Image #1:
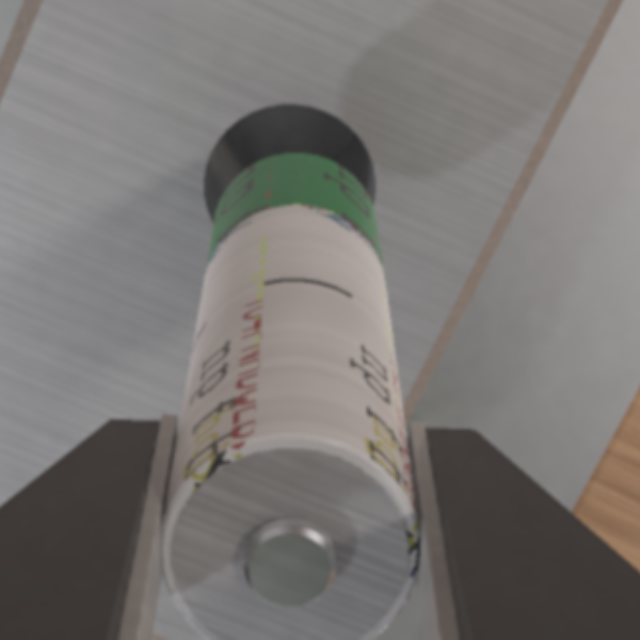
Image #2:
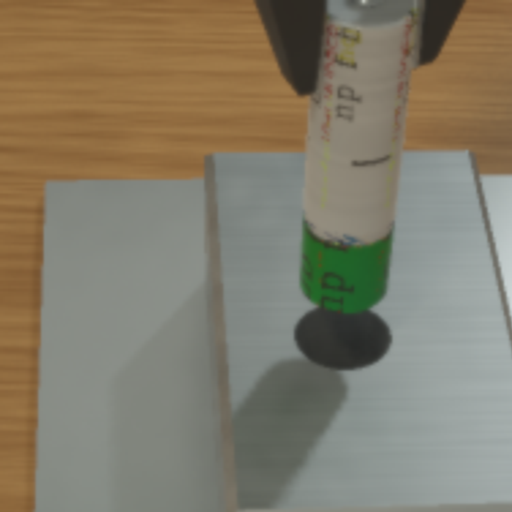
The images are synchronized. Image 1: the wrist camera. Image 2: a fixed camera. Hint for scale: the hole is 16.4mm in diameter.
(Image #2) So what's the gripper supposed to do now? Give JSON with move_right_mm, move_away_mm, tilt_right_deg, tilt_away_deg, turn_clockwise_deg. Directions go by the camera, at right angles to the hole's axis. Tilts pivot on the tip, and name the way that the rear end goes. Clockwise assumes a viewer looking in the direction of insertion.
{"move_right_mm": 0.6, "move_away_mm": 0.2, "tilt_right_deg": 0, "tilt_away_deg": 0, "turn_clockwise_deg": 0}
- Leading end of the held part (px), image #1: [295, 229]
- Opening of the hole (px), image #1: [289, 187]
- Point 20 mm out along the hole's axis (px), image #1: [287, 267]
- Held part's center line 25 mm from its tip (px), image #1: [293, 354]
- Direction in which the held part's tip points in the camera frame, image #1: [-0.02, -0.24, 0.97]
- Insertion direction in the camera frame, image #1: [-0.02, -0.24, 0.97]
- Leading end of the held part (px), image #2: [343, 285]
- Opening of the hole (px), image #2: [342, 336]
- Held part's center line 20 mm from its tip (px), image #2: [351, 181]
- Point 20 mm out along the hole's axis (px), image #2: [350, 239]
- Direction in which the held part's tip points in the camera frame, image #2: [-0.04, 0.60, 0.80]
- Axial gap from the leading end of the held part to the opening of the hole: 11 mm
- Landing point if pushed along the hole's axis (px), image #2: [339, 336]
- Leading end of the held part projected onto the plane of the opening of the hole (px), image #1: [296, 187]
